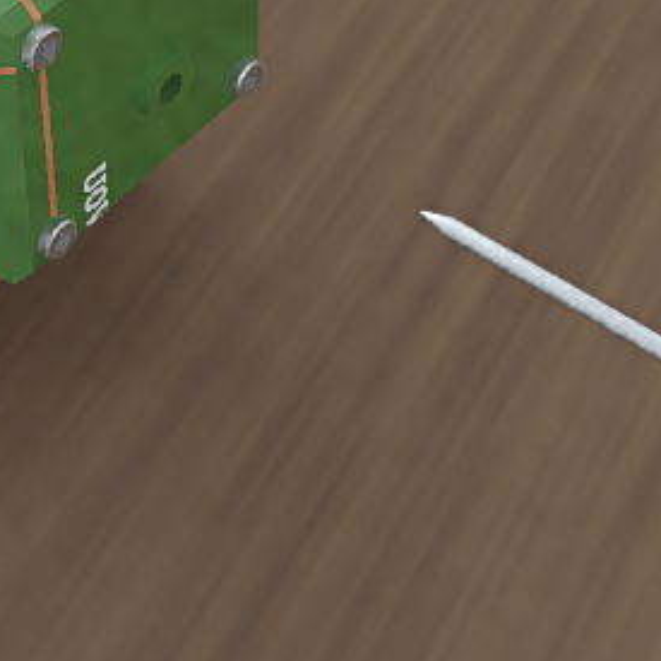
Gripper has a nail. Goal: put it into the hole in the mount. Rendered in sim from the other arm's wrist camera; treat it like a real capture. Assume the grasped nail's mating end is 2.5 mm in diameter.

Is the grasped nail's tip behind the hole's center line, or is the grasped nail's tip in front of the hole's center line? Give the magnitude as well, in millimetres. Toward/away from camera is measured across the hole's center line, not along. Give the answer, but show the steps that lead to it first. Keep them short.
Tip at (422, 212), hole at (170, 88)
Gap along the axis ≈ 36.8 mm
Pushed straight in, it lands at (179, 73)
Its miss has a component of 0.0 px away from the viewer
Scale that way ≈ 3.96 px/mm
Offset = 0.0 / 3.96 = 0.0 mm
Final answer: 0.0 mm
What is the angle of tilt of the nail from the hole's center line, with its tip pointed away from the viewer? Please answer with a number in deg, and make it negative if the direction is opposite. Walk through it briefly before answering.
Tip at (422, 212)
30 mm back along its center line: (642, 337)
If it were straight, that would be at (642, 337)
The difference has a component of 0.0 px away from the viewer
At about 2.66 px/mm, that's 0.0 / 2.66 = 0.0 mm
Its tail end leans asin(0.0 / 30) = 0° that way
Final answer: 0
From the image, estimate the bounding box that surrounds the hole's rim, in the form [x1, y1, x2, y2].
[159, 73, 182, 104]
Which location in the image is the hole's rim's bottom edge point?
(162, 103)
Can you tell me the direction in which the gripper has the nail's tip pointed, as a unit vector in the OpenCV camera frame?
[-0.79, -0.42, 0.44]
